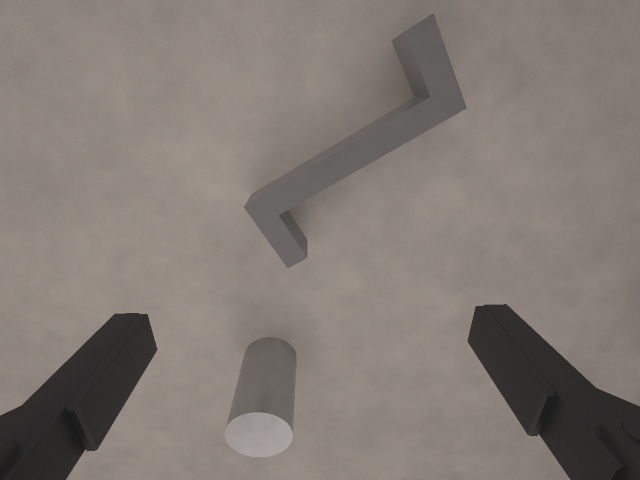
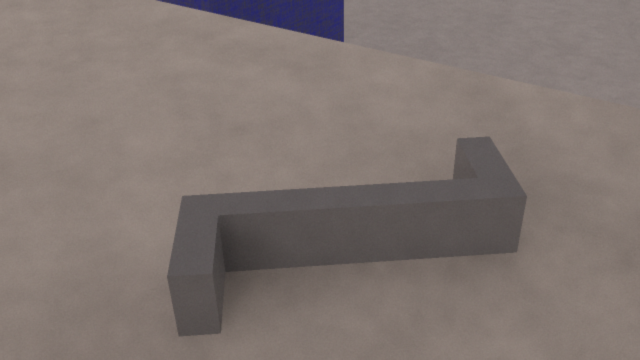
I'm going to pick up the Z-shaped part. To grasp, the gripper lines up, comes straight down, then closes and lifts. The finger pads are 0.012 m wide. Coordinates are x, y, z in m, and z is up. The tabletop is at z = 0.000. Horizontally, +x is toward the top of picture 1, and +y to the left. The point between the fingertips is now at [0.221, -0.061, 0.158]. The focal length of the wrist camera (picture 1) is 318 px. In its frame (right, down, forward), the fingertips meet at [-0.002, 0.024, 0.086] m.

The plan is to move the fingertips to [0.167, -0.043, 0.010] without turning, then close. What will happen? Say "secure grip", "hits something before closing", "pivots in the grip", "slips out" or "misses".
slips out

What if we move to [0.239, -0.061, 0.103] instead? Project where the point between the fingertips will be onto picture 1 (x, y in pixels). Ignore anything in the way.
[311, 201]

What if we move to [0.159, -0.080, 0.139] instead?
[360, 415]

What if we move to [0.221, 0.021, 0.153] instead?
[22, 321]

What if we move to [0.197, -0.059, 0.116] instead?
[310, 306]

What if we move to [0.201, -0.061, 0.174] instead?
[315, 429]

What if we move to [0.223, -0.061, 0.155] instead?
[313, 314]

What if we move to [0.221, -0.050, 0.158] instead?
[274, 328]
